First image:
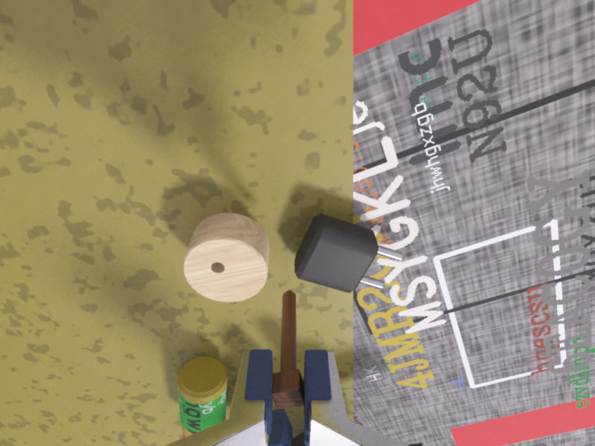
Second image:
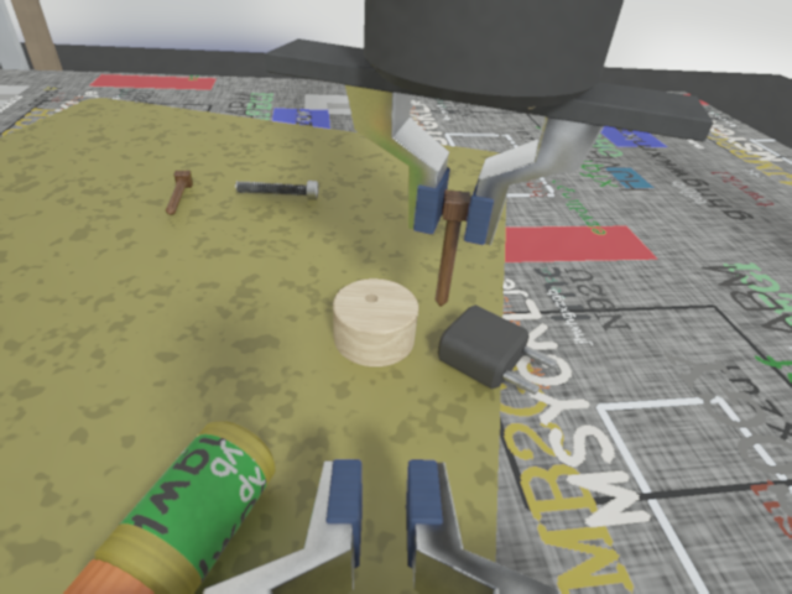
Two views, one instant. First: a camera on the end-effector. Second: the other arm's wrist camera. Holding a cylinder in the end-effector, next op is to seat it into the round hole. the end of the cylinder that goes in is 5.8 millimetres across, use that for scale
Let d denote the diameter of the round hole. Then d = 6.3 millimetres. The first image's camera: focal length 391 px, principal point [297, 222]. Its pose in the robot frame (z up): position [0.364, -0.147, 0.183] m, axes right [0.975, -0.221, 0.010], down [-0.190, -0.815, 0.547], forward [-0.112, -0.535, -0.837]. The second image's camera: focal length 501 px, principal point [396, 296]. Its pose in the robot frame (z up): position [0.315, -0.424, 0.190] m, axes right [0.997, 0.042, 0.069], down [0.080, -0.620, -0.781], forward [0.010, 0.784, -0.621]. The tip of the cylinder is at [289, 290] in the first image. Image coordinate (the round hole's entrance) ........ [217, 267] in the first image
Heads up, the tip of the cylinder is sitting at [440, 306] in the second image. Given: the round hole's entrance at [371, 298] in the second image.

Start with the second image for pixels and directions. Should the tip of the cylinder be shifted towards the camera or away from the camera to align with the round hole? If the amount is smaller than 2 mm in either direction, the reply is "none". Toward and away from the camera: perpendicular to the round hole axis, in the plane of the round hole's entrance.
Away
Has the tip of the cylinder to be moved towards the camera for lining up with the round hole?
No
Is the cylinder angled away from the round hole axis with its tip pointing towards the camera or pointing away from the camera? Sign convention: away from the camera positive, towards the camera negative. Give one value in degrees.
0
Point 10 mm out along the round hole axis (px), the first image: [213, 283]
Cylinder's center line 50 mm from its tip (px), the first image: [288, 396]
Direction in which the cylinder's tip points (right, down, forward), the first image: [-0.01, -0.55, 0.84]
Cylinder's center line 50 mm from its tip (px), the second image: [457, 198]
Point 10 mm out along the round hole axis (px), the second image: [372, 280]
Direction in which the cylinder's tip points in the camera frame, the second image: [-0.07, 0.78, 0.62]
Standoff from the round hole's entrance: 9 mm
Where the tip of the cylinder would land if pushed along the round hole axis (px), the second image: [437, 322]
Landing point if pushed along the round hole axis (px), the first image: [289, 277]
